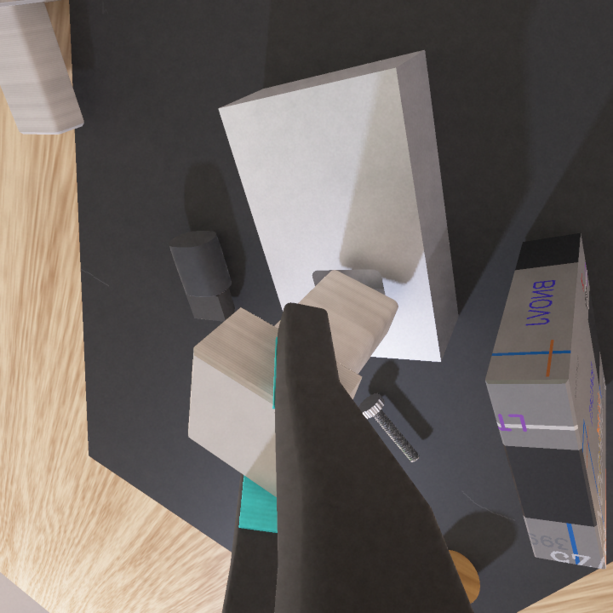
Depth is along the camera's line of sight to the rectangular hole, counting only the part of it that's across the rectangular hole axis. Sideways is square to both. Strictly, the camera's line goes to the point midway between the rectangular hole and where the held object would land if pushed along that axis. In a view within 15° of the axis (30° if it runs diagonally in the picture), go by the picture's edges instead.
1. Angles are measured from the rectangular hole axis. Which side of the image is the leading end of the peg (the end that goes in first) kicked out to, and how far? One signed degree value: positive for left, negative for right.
-4°
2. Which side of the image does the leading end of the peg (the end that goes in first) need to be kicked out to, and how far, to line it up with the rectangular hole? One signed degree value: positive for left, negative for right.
4°
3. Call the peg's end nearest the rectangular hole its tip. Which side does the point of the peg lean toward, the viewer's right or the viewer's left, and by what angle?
The viewer's right, 4°
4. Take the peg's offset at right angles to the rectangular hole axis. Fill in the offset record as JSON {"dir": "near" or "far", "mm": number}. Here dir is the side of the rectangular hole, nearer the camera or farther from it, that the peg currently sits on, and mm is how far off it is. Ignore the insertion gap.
{"dir": "near", "mm": 4}
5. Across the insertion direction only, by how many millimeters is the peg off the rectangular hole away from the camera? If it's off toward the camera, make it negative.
-4 mm
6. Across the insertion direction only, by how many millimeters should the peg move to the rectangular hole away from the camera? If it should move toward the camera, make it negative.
+4 mm
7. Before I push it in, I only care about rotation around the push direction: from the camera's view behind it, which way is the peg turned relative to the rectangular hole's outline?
Clockwise
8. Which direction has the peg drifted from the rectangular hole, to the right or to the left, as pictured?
It has drifted to the right.
